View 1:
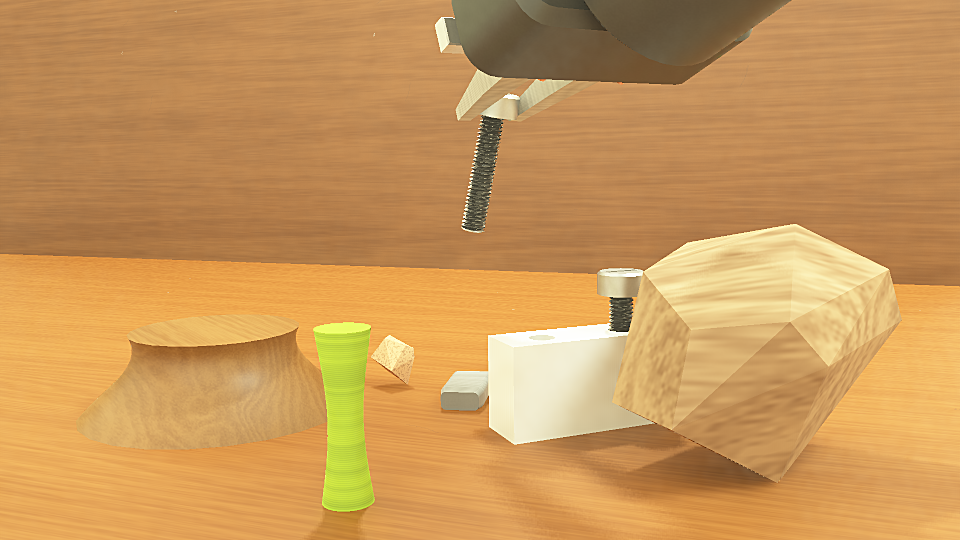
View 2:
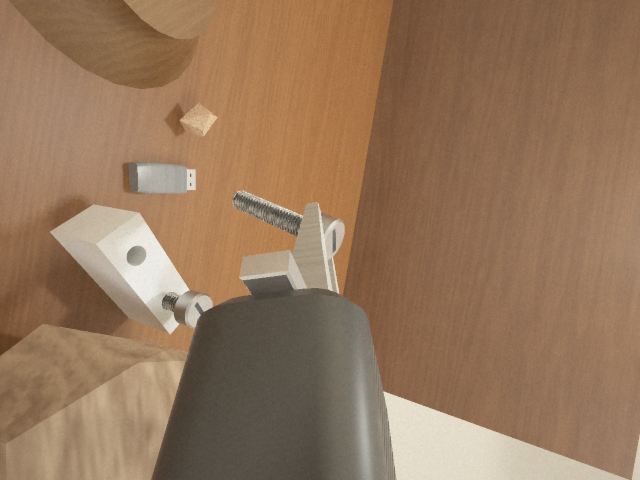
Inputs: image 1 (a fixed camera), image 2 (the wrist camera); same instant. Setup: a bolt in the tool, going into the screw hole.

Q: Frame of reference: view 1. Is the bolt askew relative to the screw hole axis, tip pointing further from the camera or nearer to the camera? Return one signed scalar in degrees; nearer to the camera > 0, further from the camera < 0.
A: -7

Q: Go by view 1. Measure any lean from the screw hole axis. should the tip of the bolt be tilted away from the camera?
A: no

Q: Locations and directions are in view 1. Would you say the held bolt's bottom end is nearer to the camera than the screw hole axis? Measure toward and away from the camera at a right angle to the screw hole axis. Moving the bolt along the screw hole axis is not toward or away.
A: No

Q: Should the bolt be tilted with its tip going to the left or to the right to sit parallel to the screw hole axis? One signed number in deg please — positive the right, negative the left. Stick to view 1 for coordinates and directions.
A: 11

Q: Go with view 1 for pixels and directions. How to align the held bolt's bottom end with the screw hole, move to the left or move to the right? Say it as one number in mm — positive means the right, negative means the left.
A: 27.0

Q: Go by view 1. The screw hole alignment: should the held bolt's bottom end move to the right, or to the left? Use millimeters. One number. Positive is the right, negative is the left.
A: 27.0
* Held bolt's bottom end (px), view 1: [472, 230]
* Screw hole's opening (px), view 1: [541, 337]
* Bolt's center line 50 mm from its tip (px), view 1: [494, 109]
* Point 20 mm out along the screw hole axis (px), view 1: [541, 285]
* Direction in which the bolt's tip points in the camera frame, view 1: [-0.18, 0.95, 0.25]
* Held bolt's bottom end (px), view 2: [239, 199]
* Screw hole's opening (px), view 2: [136, 255]
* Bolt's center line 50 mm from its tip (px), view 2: [320, 235]
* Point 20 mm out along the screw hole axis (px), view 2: [165, 263]
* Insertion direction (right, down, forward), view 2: [-0.90, -0.16, 0.40]
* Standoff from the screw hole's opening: 38.8 mm
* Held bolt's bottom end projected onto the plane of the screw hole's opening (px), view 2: [183, 192]
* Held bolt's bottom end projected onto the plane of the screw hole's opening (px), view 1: [474, 322]
